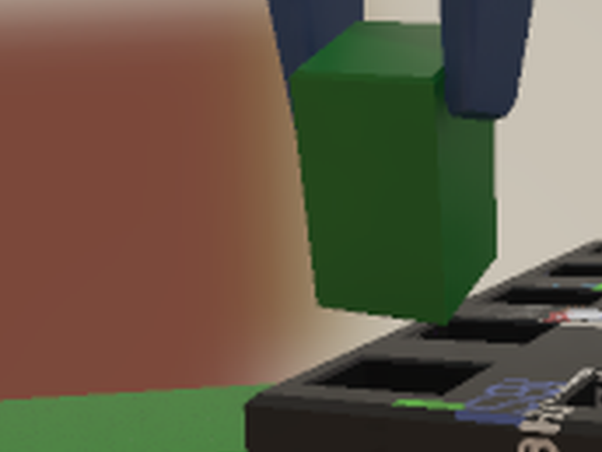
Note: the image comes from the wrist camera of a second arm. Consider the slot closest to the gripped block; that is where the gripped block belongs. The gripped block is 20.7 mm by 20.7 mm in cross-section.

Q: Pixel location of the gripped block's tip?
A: (408, 285)
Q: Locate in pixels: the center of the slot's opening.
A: (399, 373)
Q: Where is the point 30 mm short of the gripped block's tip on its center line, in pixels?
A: (394, 92)
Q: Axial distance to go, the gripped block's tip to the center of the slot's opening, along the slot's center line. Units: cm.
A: 1.45 cm
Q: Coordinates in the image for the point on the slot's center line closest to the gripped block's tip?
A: (399, 281)
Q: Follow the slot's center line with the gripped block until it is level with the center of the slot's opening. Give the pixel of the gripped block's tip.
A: (408, 378)
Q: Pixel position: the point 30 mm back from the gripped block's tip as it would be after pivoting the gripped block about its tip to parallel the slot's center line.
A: (406, 77)
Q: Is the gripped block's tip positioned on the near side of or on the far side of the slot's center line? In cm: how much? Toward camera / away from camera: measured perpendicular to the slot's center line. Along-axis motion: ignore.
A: Can't tell exactly from this view: somewhere between 0.80 cm to the near side and 0.30 cm to the far side. I'd look again from closer, or from another side.
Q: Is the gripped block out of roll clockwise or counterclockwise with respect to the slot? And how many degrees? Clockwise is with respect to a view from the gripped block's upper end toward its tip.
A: Clockwise, 1°
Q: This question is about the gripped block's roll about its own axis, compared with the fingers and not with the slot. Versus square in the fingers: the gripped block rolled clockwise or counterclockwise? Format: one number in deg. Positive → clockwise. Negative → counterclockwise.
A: -18
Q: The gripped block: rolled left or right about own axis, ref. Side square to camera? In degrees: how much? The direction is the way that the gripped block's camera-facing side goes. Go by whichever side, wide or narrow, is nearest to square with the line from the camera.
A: Left, 25°
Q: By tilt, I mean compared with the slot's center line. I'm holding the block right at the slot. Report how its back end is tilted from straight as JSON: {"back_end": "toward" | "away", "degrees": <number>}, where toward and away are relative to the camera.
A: {"back_end": "toward", "degrees": 20}
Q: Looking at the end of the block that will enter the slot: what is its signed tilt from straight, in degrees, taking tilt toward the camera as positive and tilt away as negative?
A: -20°
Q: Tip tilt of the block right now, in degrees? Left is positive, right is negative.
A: -3°
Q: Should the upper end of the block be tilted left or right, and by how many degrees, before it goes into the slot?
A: Right, 3 degrees
